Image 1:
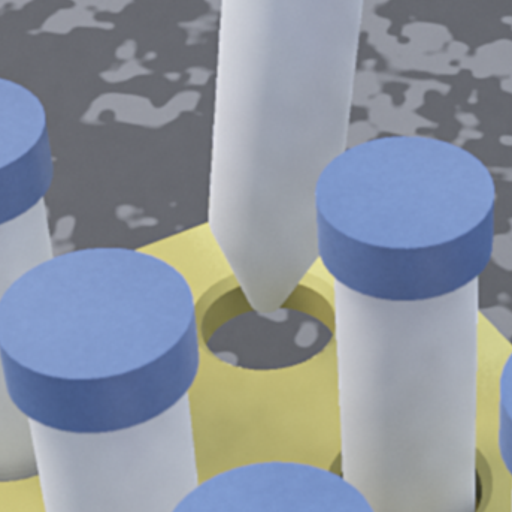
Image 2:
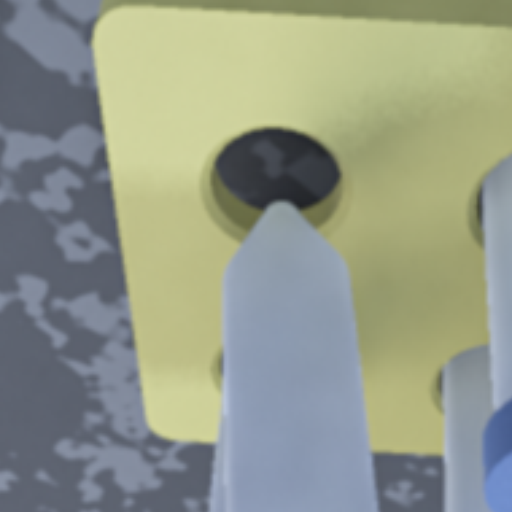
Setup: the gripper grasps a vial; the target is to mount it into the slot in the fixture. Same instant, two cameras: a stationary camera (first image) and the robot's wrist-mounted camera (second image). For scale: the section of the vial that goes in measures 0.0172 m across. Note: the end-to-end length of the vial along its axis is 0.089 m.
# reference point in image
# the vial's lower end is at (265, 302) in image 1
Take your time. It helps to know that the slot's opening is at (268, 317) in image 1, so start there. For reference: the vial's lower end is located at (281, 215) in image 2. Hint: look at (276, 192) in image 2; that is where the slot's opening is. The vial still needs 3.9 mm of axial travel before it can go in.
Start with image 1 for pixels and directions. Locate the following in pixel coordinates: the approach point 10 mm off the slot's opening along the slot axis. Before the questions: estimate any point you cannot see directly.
(264, 264)
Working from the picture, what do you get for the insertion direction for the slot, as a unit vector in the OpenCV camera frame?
[-0.06, 0.77, 0.63]
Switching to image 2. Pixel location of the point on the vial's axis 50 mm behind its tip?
(299, 482)
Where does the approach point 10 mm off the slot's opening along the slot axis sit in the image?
(272, 241)
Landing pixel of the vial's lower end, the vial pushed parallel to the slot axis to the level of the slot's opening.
(282, 196)
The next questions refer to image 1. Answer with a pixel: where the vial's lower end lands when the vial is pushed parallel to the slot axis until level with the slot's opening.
(267, 322)
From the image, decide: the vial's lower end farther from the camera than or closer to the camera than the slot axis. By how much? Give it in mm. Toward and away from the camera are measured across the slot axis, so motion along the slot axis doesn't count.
closer, 1.1 mm
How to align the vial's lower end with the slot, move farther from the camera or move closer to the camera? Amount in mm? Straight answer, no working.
farther, 1.1 mm
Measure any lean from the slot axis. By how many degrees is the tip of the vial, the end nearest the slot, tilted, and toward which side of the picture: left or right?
7° to the left
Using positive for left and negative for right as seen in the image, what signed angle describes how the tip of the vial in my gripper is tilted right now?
7°
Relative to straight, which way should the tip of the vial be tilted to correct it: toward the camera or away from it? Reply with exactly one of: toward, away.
toward
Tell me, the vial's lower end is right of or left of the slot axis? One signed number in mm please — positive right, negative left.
-0.2
